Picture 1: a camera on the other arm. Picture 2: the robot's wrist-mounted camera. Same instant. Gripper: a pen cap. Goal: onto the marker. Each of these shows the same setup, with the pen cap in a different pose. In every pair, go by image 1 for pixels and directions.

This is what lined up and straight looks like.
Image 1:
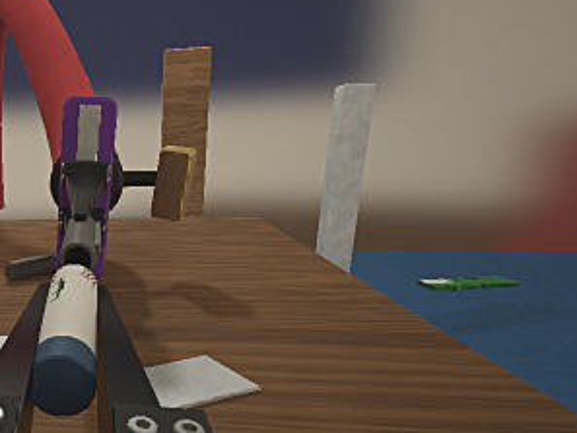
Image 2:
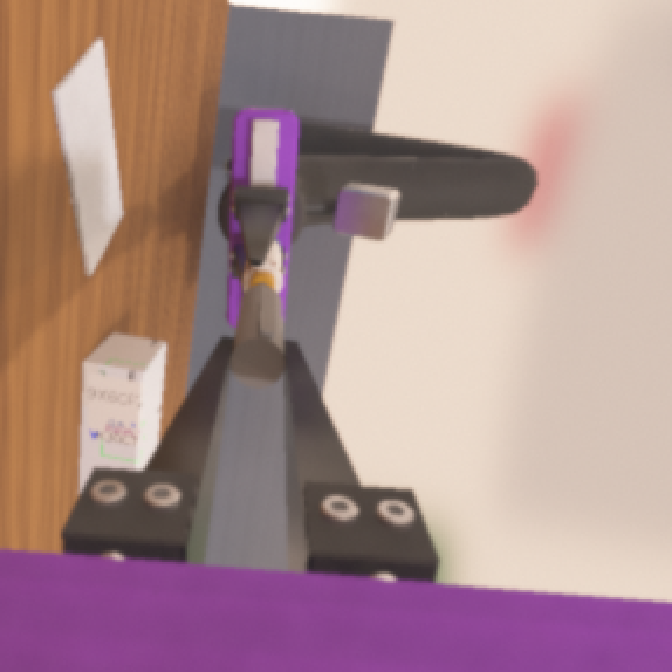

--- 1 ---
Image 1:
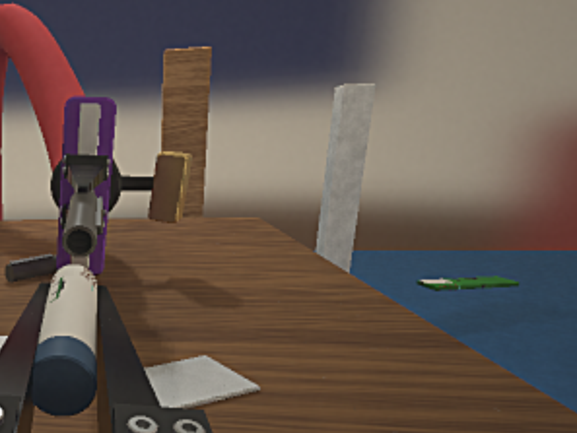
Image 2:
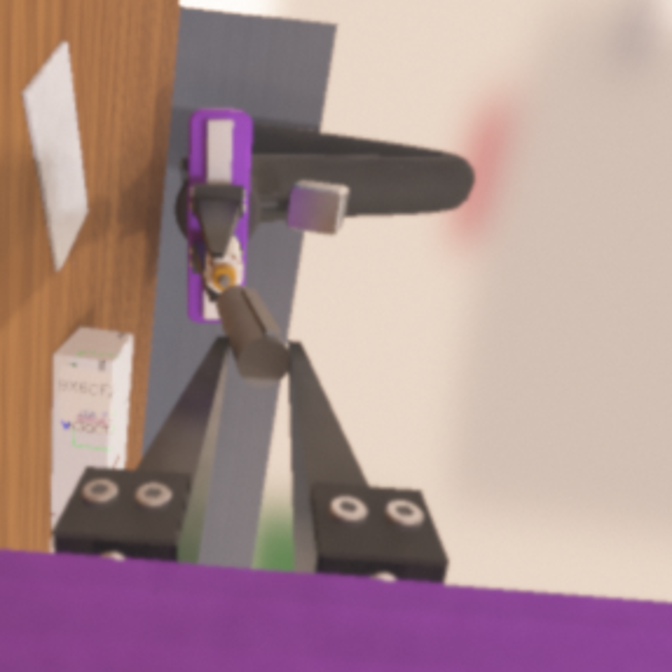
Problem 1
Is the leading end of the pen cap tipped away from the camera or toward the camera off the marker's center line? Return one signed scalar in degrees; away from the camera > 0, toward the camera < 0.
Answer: 7

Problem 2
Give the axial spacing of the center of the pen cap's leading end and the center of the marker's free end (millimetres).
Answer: 29.5 mm

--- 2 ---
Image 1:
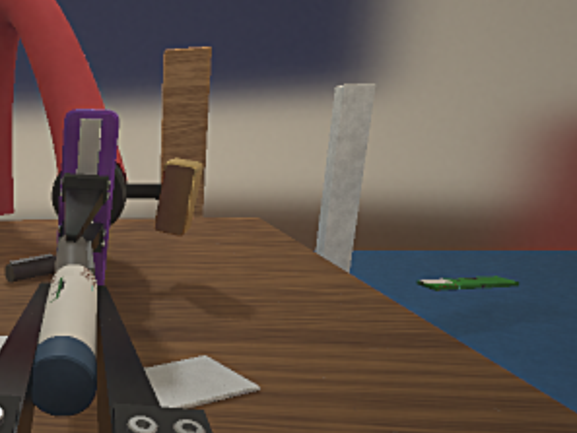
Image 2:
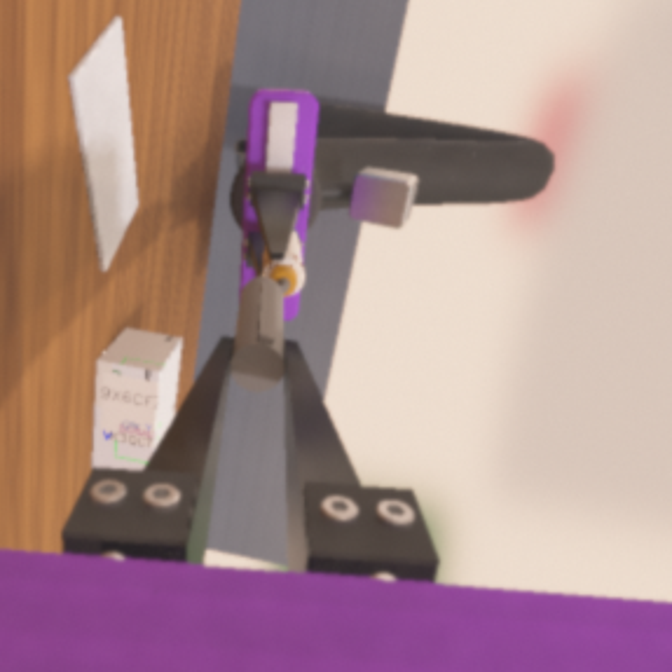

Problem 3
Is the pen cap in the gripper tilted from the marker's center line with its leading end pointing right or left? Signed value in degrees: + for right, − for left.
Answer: 3

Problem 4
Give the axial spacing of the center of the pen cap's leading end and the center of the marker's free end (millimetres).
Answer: 6.4 mm

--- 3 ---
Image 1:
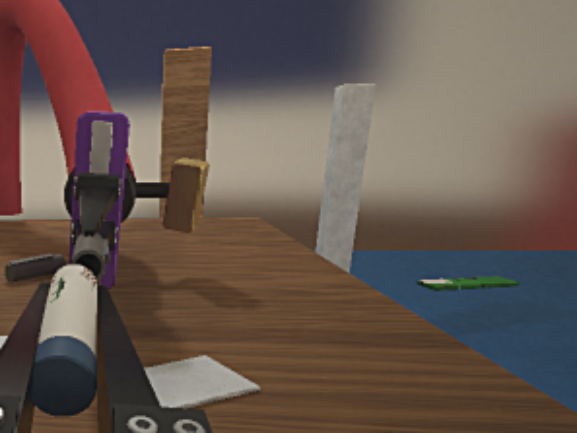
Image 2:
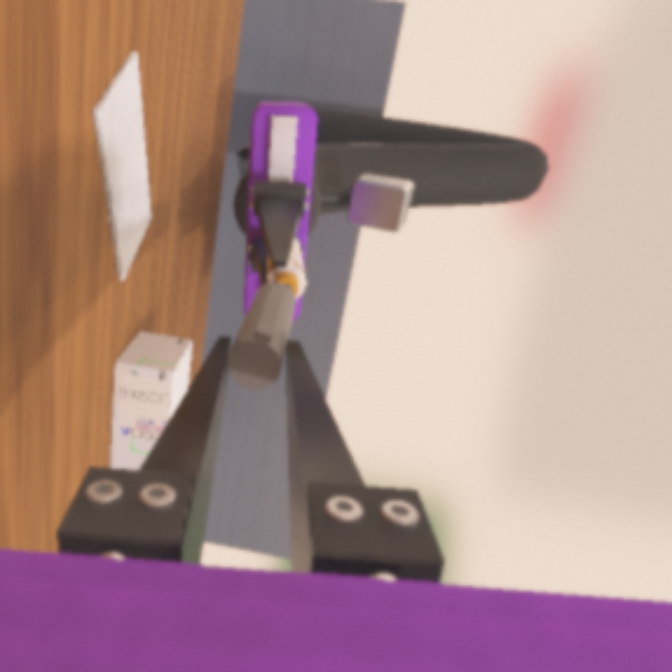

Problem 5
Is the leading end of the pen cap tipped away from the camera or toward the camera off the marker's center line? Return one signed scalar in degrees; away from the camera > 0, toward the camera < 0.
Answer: -6

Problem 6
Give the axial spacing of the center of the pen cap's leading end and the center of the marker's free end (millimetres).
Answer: 23.9 mm

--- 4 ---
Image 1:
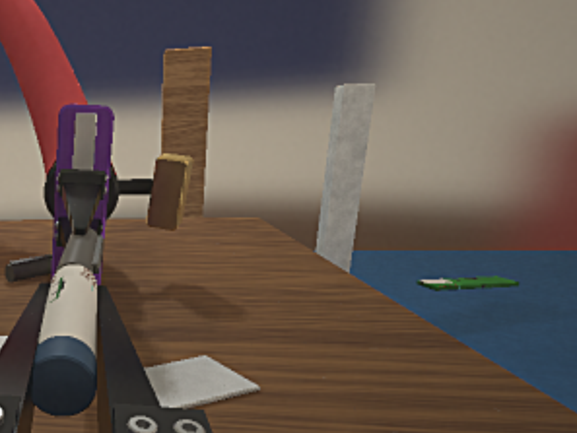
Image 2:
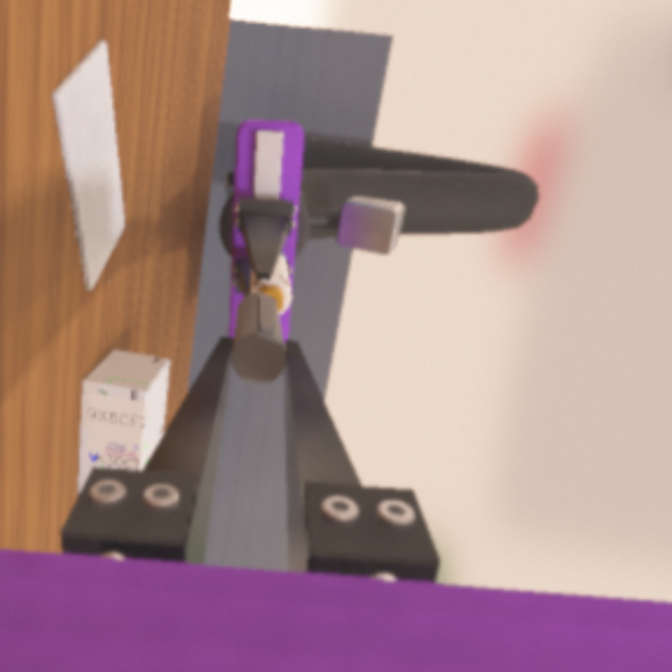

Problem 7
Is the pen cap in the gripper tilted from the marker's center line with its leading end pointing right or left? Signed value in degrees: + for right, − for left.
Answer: -3

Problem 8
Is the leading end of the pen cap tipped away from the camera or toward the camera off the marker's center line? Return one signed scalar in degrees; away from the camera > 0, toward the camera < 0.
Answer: 1

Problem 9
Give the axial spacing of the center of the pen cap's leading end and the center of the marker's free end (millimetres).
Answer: 3.3 mm

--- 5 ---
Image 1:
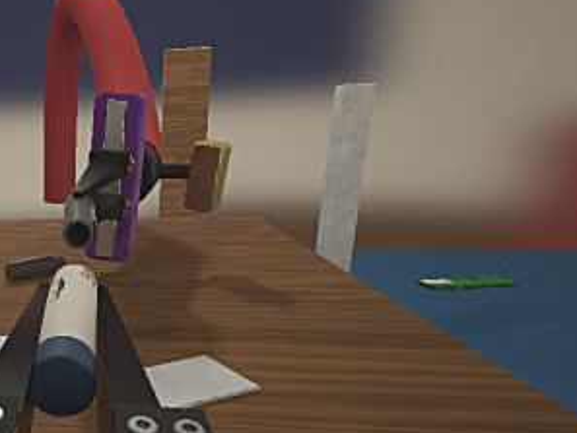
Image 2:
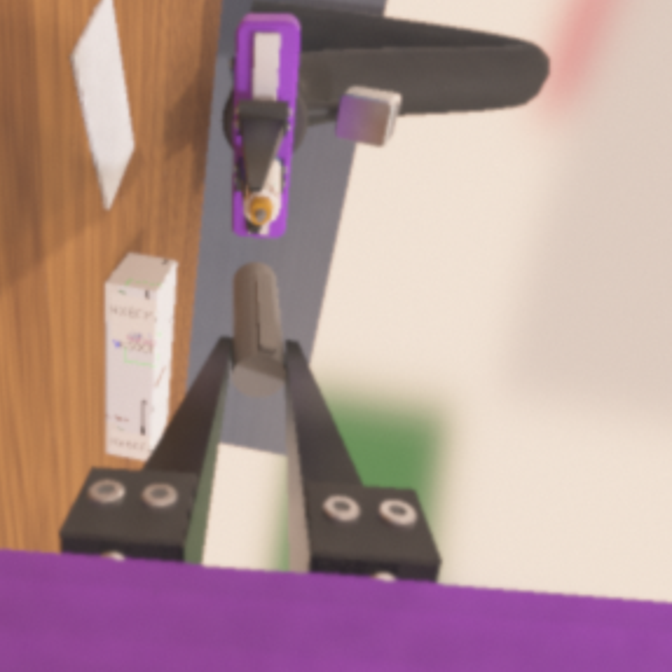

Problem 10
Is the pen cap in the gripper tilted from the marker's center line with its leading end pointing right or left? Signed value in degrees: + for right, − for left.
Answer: 3

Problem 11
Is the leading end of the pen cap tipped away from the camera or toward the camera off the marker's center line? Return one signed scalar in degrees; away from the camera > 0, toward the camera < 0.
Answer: 4

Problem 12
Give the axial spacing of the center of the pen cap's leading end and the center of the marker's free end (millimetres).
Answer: 59.6 mm
